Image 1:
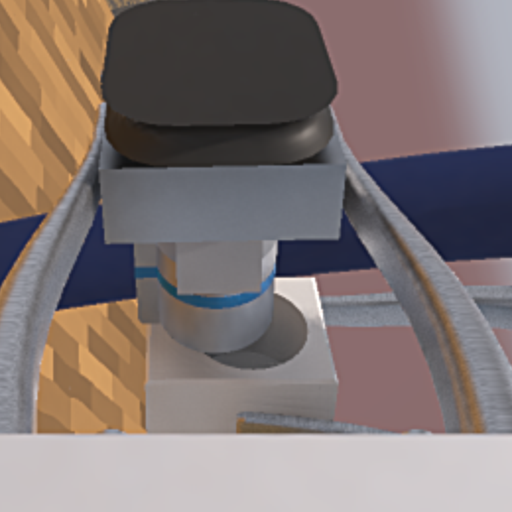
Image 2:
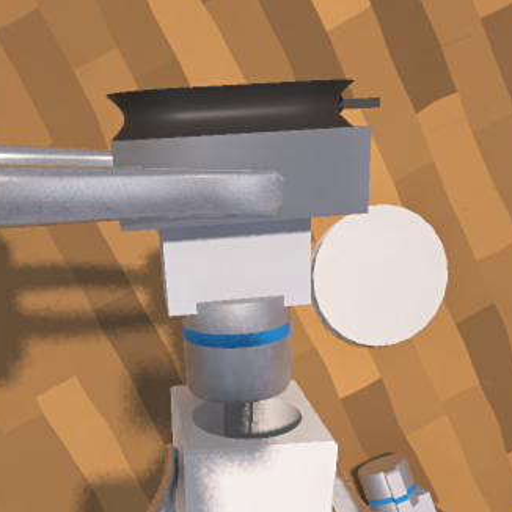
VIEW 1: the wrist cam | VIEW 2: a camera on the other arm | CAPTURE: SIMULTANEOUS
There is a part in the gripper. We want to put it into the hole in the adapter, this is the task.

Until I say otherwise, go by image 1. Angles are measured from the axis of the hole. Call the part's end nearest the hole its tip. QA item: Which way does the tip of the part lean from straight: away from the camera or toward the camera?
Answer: The tip leans 3° away from the camera.
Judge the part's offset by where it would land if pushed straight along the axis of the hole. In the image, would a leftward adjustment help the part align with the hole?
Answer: No
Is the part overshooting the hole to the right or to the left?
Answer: left
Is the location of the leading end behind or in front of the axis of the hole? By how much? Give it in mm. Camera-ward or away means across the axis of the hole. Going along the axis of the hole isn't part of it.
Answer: 1.6 mm in front
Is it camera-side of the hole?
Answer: Yes.
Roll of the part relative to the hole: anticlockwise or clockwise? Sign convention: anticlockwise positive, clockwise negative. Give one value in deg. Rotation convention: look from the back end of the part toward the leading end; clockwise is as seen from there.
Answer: 0
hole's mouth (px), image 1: (248, 325)
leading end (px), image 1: (215, 311)
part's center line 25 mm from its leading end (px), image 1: (215, 238)
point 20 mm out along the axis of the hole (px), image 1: (251, 267)
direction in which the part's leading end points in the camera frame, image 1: [0.02, 0.85, 0.53]
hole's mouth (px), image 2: (246, 415)
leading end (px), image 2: (238, 385)
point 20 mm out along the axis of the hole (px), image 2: (247, 348)
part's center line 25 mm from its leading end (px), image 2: (235, 300)
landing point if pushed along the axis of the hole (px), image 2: (238, 403)
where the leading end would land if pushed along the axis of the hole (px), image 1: (214, 328)
